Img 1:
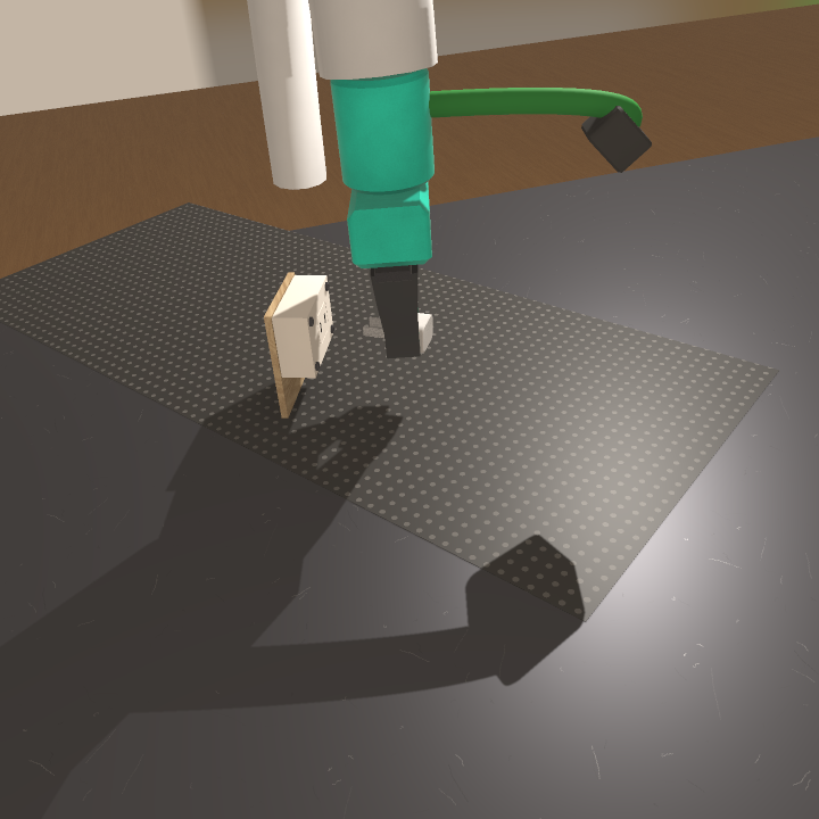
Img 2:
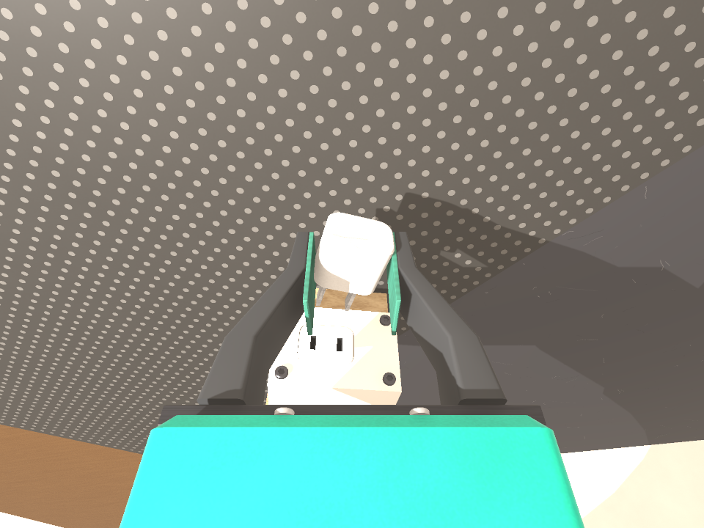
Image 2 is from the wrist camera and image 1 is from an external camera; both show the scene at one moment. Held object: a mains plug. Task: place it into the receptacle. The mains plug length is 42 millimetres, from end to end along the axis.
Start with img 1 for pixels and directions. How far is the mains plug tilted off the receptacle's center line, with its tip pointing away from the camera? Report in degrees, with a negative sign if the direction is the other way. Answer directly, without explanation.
8
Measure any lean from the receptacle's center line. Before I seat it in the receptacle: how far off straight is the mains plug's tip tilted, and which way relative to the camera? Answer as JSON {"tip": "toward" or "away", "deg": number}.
{"tip": "away", "deg": 8}
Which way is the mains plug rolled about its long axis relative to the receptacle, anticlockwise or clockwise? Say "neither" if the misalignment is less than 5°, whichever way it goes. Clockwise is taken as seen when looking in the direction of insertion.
neither
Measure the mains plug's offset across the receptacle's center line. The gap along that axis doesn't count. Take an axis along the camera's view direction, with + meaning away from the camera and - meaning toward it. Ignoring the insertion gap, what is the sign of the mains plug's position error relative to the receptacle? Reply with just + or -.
+
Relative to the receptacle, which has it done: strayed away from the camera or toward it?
away
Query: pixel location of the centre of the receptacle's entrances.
(322, 322)
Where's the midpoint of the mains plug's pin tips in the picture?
(366, 326)
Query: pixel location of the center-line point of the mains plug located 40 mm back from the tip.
(424, 333)
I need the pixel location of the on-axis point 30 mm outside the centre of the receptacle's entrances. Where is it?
(367, 323)
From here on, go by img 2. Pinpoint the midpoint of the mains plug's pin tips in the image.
(332, 303)
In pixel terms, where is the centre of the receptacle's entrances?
(326, 343)
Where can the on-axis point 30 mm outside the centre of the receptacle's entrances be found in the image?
(331, 305)
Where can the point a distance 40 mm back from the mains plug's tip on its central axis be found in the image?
(359, 236)
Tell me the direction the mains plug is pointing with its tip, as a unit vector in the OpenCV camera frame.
[-0.28, 0.67, 0.68]
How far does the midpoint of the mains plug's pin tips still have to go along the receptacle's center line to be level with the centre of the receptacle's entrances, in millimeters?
29.0 mm
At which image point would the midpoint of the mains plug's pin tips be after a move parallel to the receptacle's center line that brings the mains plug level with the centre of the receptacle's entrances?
(327, 339)
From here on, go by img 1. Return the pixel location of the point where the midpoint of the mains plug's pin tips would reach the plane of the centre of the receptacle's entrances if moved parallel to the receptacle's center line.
(323, 325)
